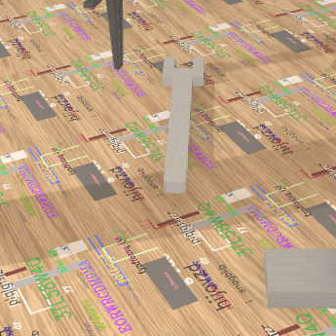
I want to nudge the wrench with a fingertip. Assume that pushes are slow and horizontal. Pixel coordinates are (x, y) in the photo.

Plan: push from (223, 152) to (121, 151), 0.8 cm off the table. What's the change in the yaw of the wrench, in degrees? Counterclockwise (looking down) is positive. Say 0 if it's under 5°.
-26
